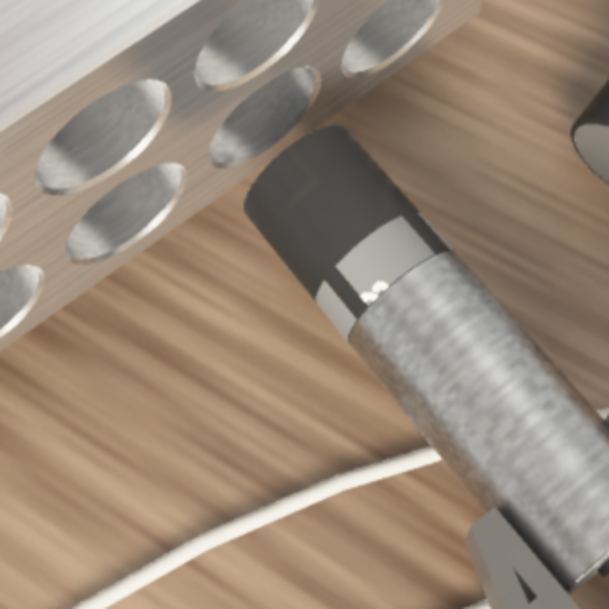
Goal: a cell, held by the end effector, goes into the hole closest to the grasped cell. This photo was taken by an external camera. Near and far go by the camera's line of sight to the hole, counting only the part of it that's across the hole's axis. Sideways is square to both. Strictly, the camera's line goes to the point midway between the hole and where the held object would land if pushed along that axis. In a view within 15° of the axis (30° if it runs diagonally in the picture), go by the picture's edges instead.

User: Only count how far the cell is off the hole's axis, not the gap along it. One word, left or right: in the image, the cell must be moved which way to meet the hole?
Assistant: right
